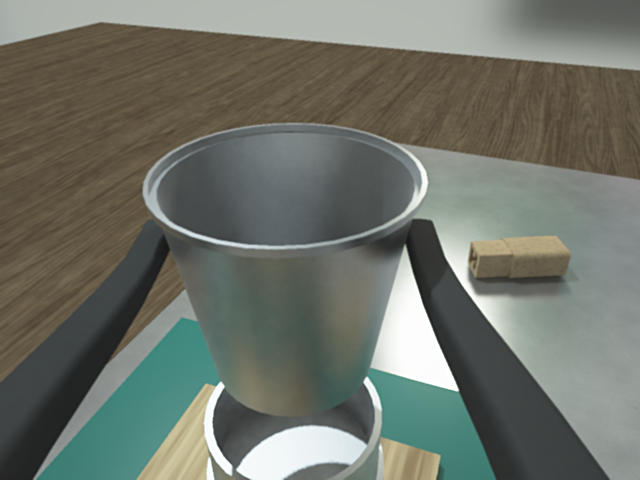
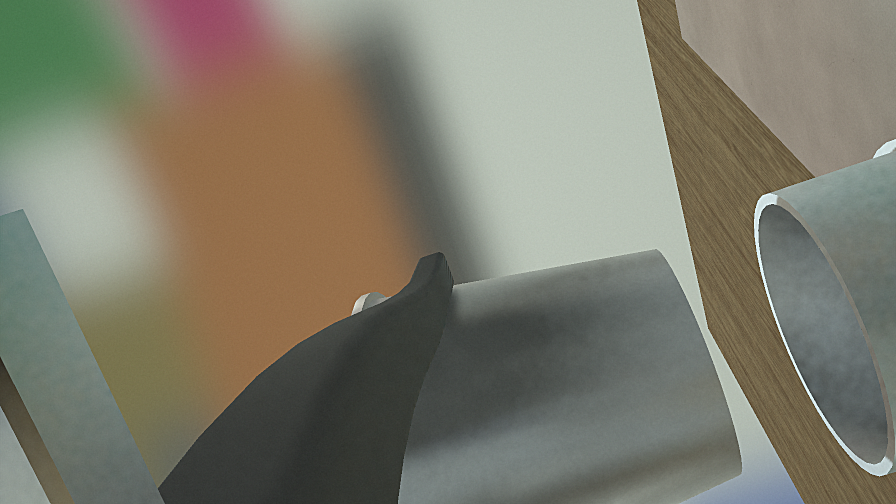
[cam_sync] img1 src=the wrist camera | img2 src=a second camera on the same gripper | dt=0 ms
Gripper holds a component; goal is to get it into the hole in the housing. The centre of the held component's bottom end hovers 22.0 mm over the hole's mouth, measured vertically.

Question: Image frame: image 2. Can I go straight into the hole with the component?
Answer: No. Shift the component 2 mm closer to the camera. Then slide it straight in.

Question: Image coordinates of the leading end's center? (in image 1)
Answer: [294, 352]

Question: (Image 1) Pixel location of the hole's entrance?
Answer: [293, 410]

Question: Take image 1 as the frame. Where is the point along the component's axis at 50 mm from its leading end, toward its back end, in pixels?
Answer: [288, 199]

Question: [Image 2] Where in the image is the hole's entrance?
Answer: [815, 330]

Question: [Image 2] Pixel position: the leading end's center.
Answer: [694, 358]

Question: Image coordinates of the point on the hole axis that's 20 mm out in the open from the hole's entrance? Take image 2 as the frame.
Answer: [708, 363]

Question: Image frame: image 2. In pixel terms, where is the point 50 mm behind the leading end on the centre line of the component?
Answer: [447, 435]

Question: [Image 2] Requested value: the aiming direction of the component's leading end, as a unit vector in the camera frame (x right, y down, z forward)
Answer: [0.94, -0.32, -0.13]

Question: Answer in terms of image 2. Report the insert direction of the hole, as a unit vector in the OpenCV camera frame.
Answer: [0.94, -0.32, -0.13]

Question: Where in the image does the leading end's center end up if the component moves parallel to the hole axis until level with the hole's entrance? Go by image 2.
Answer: [809, 323]

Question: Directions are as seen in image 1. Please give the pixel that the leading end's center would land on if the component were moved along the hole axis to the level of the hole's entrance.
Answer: [296, 404]

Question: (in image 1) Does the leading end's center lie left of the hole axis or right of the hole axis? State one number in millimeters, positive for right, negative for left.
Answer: 1

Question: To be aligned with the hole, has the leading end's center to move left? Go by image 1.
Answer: Yes

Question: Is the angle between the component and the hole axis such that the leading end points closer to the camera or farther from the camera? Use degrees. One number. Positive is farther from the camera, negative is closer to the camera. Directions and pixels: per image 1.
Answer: 0
